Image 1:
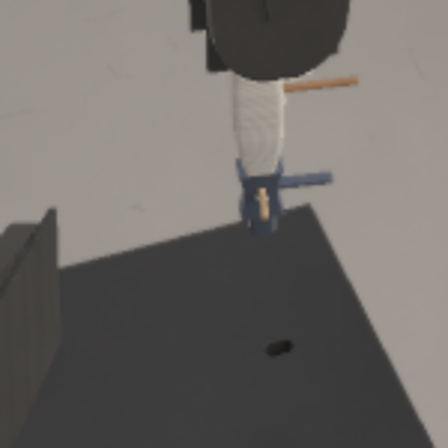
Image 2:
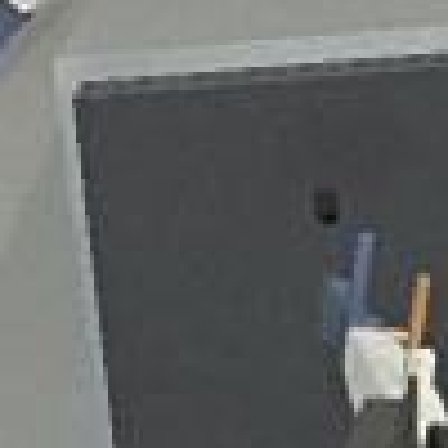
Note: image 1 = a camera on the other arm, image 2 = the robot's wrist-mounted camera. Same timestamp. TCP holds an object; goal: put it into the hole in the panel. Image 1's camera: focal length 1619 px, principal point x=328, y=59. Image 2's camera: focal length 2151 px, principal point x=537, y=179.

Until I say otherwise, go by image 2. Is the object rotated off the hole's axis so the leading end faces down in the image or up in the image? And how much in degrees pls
Up, 4 degrees

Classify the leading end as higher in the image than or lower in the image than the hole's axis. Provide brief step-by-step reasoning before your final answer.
Leading end at x=328, y=292, hole at x=326, y=207
Gap along the axis ≈ 25.5 mm
Pushed straight in, it lands at x=327, y=227
Its miss has a component of 20.3 px down in the image
Scale that way ≈ 8.98 px/mm
Offset = 20.3 / 8.98 = 2.3 mm
Answer: Lower

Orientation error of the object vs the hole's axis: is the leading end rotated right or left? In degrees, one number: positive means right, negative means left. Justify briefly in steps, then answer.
Leading end at x=328, y=292
20 mm back along its center line: x=373, y=366
If it were straight, that would be at x=329, y=354
The difference has a component of 44.1 px right
At about 11.42 px/mm, that's 44.1 / 11.42 = 3.9 mm
Its rear end leans asin(3.9 / 20) = 11° that way, so its leading end points left
Answer: -11
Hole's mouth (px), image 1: x=278, y=347
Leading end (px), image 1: x=262, y=228
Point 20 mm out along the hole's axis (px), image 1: x=278, y=253
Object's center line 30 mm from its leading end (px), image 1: x=256, y=96
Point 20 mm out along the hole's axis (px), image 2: x=327, y=254
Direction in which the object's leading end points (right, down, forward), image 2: [-0.29, -0.28, 0.92]
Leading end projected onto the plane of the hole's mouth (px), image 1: x=263, y=350

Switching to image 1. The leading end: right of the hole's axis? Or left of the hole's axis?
Left

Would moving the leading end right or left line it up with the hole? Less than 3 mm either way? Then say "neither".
neither
